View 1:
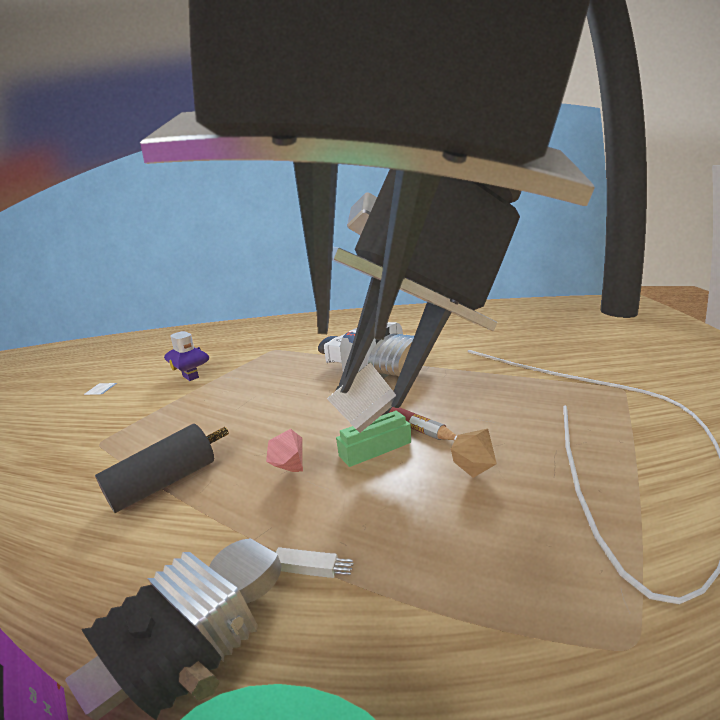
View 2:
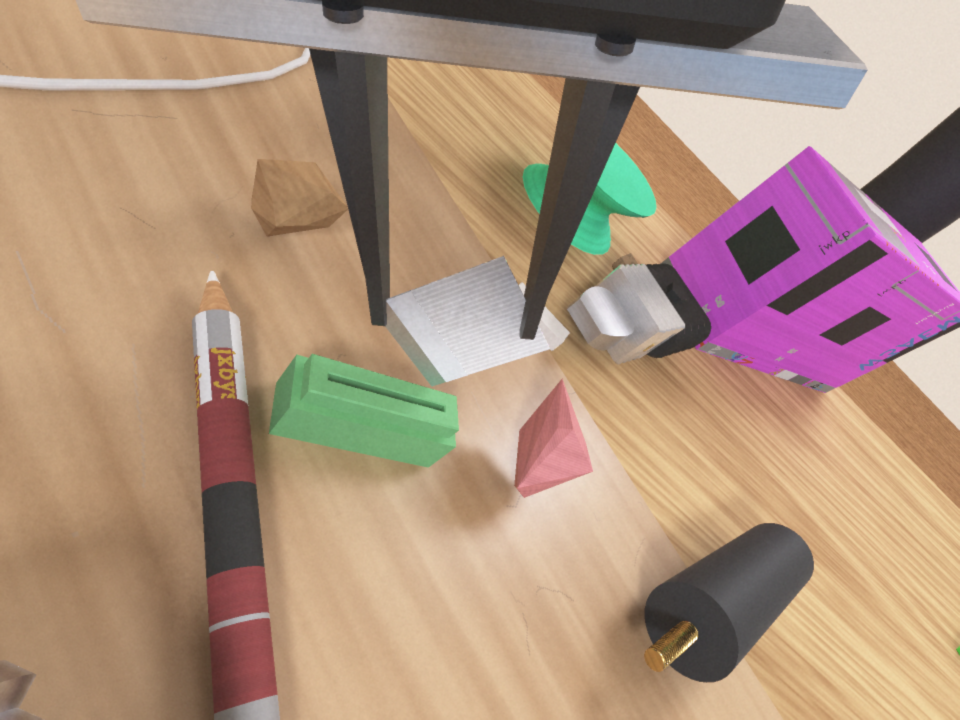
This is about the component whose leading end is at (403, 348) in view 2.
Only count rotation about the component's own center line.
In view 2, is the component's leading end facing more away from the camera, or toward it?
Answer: away
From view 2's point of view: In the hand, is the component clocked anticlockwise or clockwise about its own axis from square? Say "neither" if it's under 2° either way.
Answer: anticlockwise
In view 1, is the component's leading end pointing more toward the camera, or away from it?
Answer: away
